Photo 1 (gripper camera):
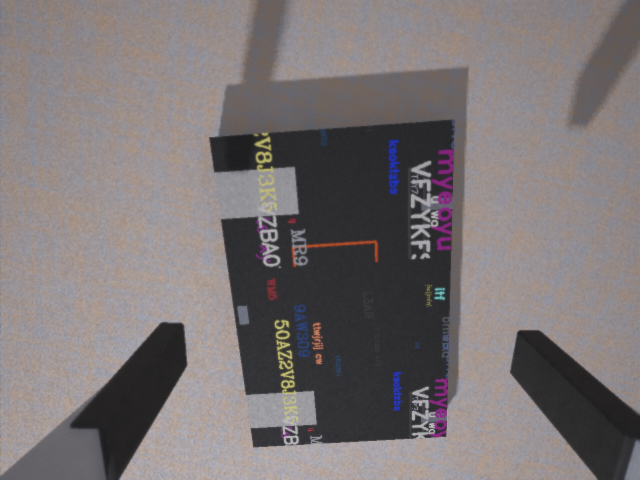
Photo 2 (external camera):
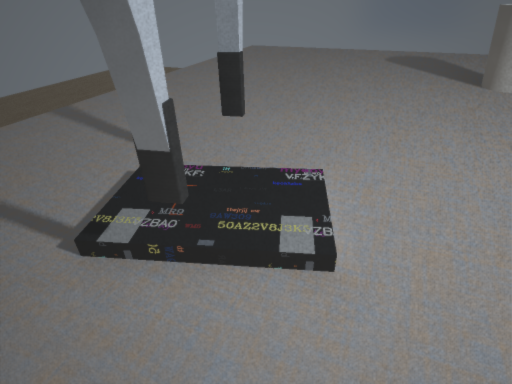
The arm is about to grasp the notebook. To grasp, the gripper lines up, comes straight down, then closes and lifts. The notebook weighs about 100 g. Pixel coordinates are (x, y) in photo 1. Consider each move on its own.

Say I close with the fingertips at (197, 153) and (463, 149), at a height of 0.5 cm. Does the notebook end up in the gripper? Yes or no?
Yes

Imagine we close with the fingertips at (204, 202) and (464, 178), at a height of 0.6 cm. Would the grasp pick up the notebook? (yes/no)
yes

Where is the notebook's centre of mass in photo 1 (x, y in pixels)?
(340, 298)
